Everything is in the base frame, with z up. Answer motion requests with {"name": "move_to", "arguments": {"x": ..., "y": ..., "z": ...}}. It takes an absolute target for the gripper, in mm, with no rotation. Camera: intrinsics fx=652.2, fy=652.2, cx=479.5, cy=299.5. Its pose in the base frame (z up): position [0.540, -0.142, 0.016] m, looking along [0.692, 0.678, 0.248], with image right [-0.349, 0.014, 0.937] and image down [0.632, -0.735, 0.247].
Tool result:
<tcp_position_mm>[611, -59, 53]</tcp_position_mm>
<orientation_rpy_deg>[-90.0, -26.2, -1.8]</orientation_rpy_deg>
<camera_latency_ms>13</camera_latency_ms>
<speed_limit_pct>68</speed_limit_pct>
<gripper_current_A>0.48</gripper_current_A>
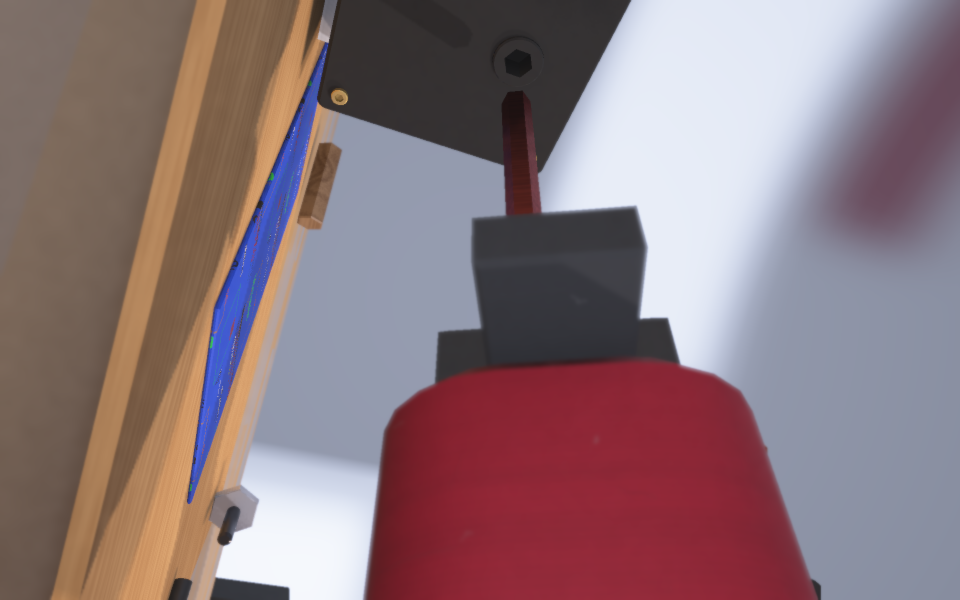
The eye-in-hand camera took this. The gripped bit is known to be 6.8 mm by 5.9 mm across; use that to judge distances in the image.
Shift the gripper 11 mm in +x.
{"name": "move_to", "arguments": {"x": 622, "y": -59, "z": 53}}
